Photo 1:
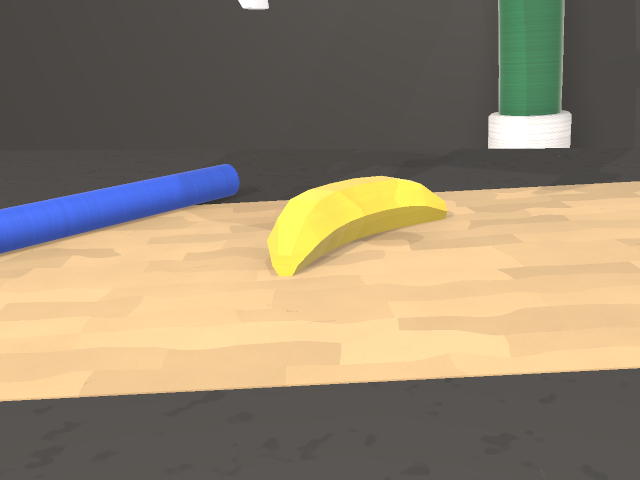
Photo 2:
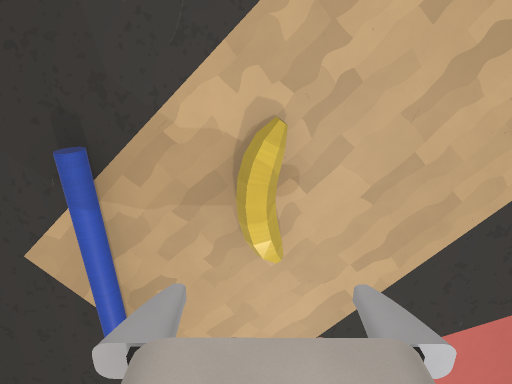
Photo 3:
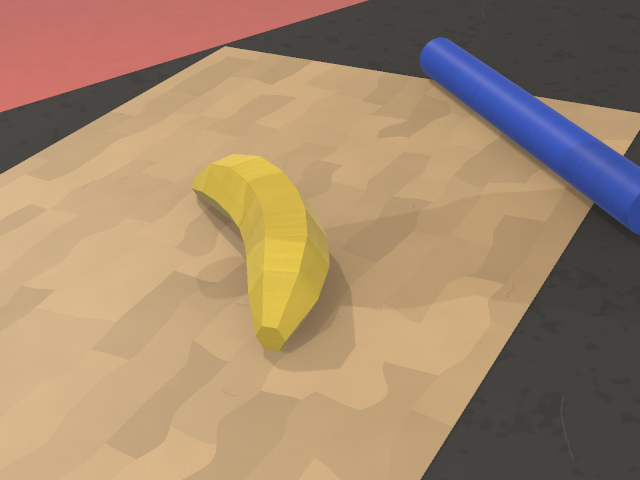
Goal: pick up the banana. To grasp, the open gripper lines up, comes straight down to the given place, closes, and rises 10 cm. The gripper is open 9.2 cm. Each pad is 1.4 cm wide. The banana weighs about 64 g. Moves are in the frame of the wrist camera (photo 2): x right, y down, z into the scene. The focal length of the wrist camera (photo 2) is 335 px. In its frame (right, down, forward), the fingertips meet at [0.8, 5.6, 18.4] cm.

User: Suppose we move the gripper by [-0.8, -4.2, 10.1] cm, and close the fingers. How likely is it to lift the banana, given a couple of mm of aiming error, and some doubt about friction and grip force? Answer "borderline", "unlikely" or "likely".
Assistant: likely
